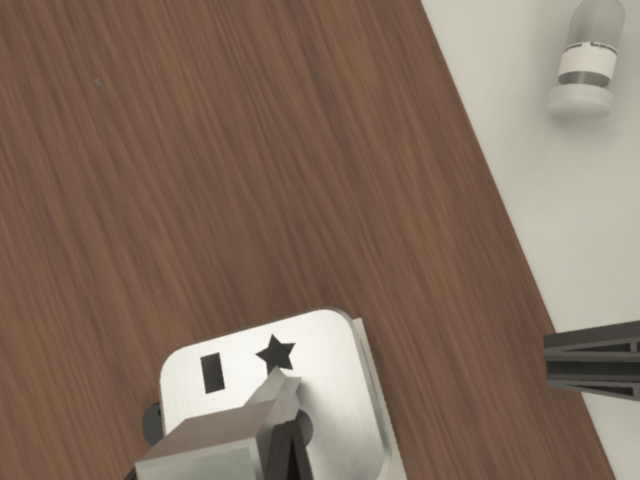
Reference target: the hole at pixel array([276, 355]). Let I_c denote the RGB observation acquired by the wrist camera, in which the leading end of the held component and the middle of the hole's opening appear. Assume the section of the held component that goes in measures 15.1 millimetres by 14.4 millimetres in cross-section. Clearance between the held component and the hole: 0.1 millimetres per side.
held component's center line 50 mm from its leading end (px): (253, 436)
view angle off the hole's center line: 15 degrees

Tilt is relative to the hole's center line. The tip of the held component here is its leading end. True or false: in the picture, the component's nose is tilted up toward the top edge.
True

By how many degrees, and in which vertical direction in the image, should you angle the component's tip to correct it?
18° down

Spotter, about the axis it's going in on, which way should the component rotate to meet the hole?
Counterclockwise

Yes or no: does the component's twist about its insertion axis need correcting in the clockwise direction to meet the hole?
No

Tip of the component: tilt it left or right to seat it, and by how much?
Right by 4°

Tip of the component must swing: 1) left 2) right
2
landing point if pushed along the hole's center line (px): (284, 389)
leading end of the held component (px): (281, 388)
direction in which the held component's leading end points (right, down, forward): [0.07, 0.06, 1.00]

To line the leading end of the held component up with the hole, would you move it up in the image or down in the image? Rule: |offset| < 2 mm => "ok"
up

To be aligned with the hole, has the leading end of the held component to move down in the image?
no
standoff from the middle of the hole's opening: 3.8 mm
